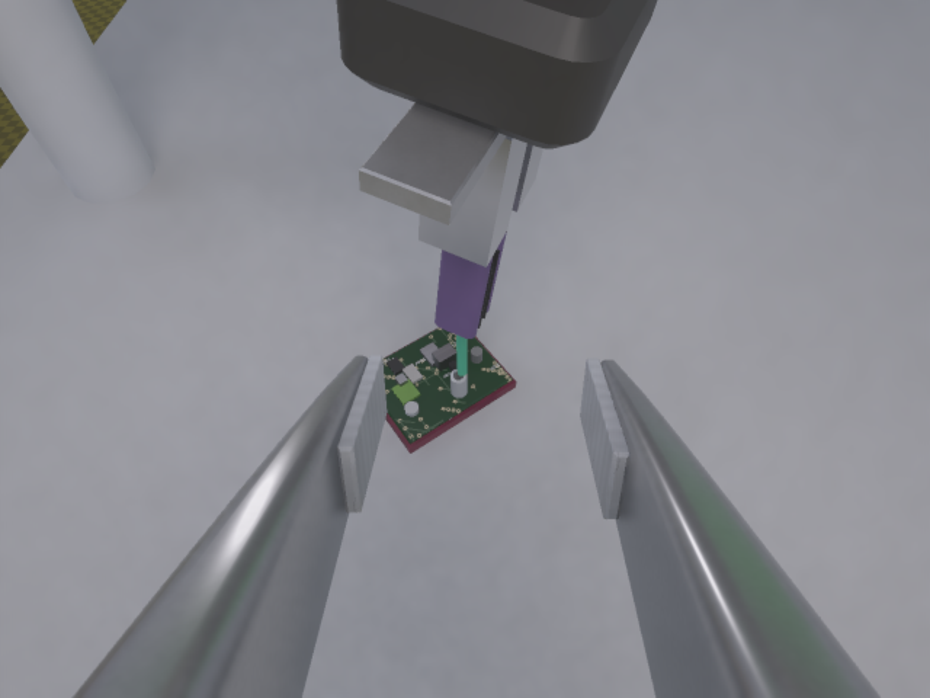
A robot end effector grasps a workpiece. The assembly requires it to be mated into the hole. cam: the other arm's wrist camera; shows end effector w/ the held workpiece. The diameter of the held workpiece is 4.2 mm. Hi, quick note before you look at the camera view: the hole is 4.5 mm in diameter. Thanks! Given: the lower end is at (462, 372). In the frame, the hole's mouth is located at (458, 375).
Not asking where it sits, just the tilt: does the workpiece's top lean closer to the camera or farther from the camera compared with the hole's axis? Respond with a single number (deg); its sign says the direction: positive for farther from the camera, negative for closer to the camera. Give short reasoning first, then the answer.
If it were straight, the workpiece would be seen about 33° from end-on
It's seen about 33° from end-on
Its top leans 33 - 33 = 0°
=> 0

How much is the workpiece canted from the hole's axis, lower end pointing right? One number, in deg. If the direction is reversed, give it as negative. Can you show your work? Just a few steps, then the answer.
Lower end at (462, 372)
20 mm back along its center line: (461, 345)
If it were straight, that would be at (461, 345)
The difference has a component of 0.0 px right
At about 2.47 px/mm, that's 0.0 / 2.47 = 0.0 mm
Its top leans asin(0.0 / 20) = 0° that way
=> 0

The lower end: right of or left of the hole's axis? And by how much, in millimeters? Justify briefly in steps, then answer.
Lower end at (462, 372), hole at (458, 375)
Gap along the axis ≈ 4.8 mm
Pushed straight in, it lands at (462, 378)
Its miss has a component of 3.8 px right
Scale that way ≈ 2.27 px/mm
Offset = 3.8 / 2.27 = 1.7 mm
=> 1.7 mm right

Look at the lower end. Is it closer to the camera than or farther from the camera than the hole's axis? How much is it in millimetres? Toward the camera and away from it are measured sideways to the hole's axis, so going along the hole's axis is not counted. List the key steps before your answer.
Lower end at (462, 372), hole at (458, 375)
Gap along the axis ≈ 4.8 mm
Pushed straight in, it lands at (462, 378)
Its miss has a component of 3.2 px closer to the camera
Scale that way ≈ 1.92 px/mm
Offset = 3.2 / 1.92 = 1.7 mm
=> 1.7 mm closer

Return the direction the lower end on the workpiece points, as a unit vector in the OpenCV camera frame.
[0.01, 0.58, 0.82]
